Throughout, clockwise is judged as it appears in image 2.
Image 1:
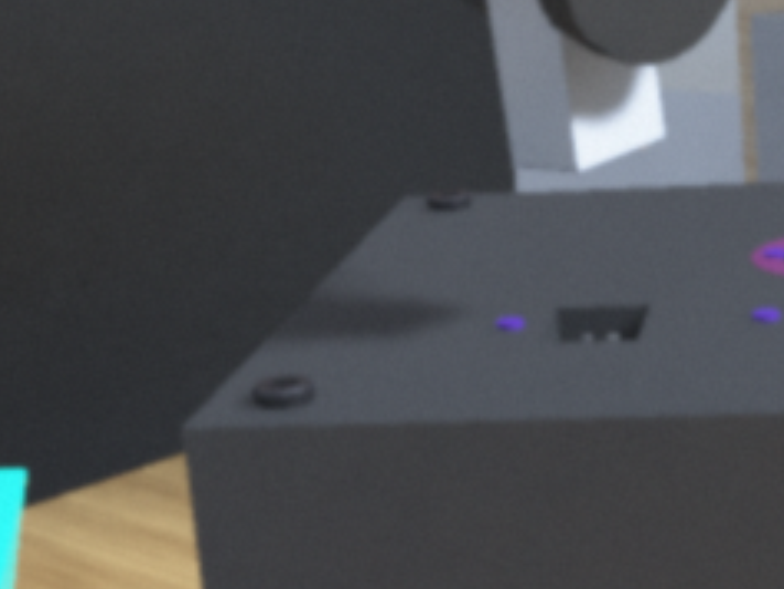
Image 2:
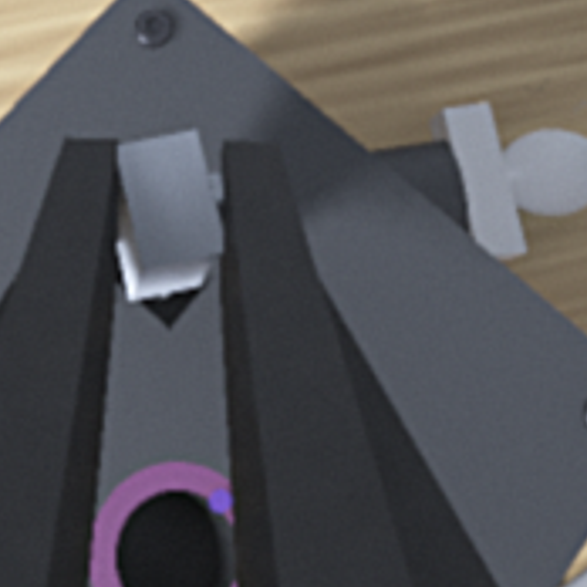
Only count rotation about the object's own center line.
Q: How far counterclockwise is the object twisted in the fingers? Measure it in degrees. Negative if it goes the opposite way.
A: 15
